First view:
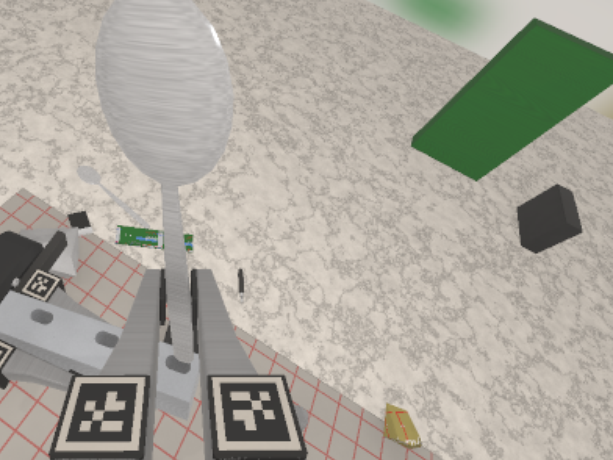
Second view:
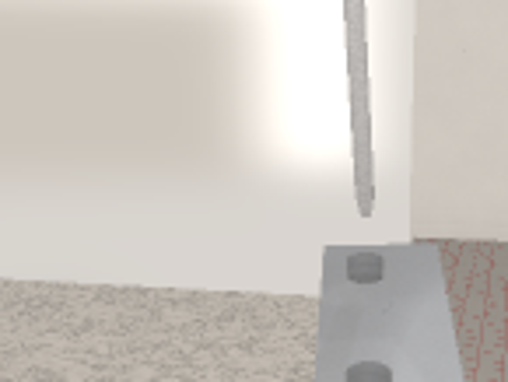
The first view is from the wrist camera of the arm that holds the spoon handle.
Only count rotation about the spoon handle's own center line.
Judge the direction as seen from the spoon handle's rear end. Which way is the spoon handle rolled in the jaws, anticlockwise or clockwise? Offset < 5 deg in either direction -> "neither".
Clockwise
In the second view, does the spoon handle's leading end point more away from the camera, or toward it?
Away
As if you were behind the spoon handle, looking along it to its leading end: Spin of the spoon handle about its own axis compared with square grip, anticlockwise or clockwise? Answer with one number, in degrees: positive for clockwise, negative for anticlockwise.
18.3
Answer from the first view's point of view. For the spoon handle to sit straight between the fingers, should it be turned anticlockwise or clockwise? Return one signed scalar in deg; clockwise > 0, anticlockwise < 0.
-18.3
